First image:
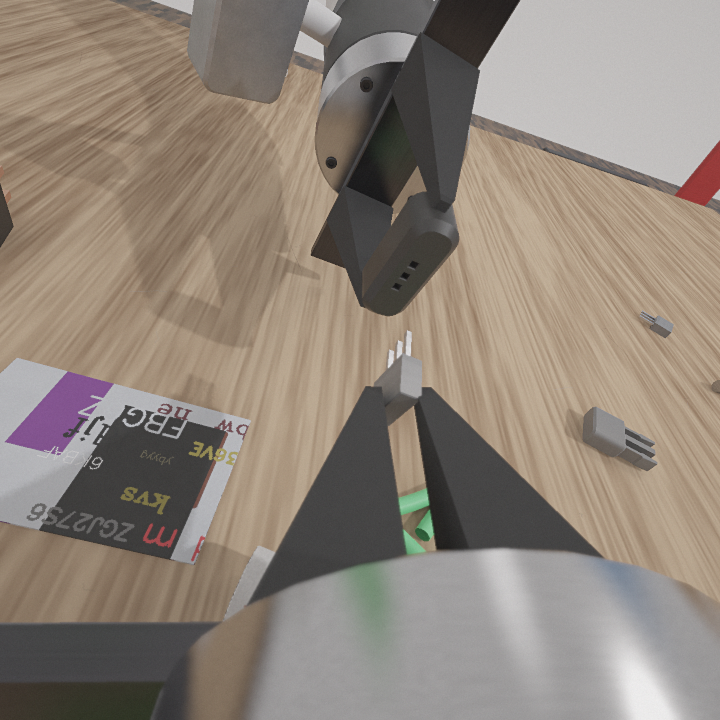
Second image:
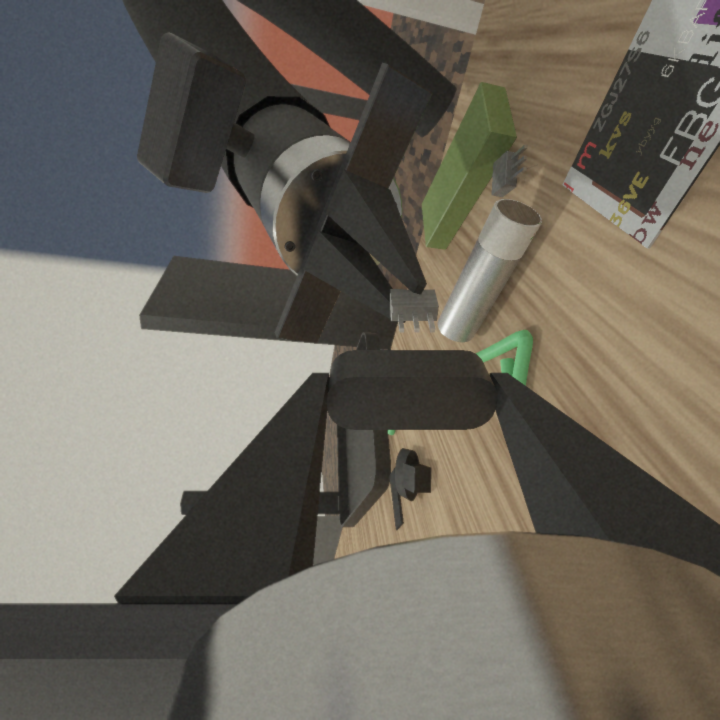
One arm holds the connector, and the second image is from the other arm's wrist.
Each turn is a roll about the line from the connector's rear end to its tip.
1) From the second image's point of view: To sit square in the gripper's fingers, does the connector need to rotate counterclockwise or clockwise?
clockwise
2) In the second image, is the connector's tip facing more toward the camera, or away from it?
toward
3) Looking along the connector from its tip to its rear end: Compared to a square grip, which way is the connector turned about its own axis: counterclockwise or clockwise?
counterclockwise
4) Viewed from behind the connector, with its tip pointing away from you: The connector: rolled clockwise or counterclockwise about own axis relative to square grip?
clockwise
